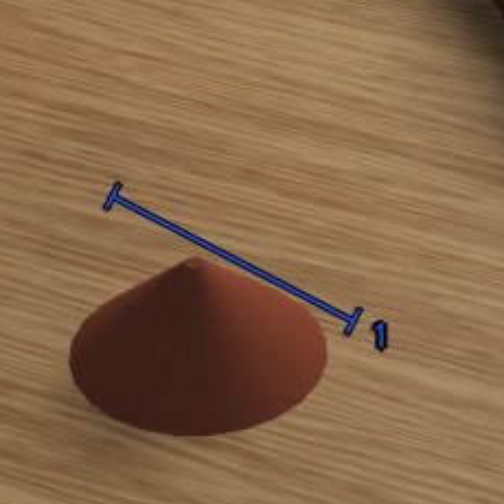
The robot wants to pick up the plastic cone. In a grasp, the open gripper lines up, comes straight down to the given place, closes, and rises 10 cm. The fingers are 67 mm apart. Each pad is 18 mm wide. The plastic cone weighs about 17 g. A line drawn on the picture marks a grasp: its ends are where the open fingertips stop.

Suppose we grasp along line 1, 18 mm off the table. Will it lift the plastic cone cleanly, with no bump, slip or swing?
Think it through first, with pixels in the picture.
Open fingertips: (112, 196) and (353, 321)
Way in: clear.
The fingers overlap it by 5 mm from their tips.
They meet a corner or a slope.
That's too steep for friction to hold.
Answer: No
